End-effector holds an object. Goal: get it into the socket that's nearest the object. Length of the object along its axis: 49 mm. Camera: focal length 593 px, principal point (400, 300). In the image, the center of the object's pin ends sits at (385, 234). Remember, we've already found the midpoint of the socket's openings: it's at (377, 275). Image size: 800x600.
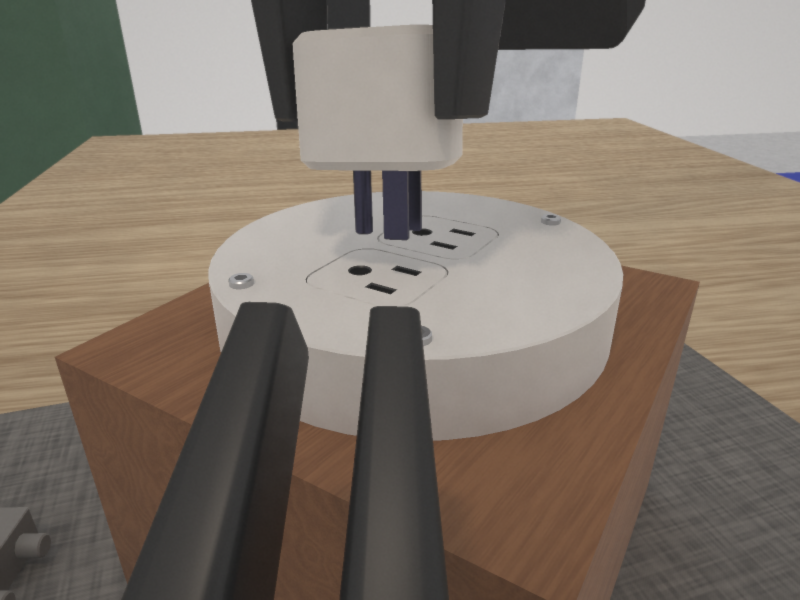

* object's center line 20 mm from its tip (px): (383, 156)
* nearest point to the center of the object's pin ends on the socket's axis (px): (377, 238)
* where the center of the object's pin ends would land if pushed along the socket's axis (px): (385, 270)
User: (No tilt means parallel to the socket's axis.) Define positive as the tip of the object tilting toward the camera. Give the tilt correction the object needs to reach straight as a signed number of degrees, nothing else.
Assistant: -9.9
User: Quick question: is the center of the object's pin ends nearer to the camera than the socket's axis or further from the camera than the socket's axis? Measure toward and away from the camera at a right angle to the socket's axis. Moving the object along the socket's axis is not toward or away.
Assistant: further
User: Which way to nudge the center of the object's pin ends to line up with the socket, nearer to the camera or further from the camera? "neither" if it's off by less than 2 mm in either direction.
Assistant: nearer
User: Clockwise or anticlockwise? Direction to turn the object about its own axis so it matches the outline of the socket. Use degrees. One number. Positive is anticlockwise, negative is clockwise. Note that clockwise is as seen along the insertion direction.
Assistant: -15.2
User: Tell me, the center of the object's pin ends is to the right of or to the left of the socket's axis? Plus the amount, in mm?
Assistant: 2 mm right
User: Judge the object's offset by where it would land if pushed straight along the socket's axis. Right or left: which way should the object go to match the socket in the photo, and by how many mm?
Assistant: Left, 2 mm
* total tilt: 9.9°
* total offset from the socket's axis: 4 mm
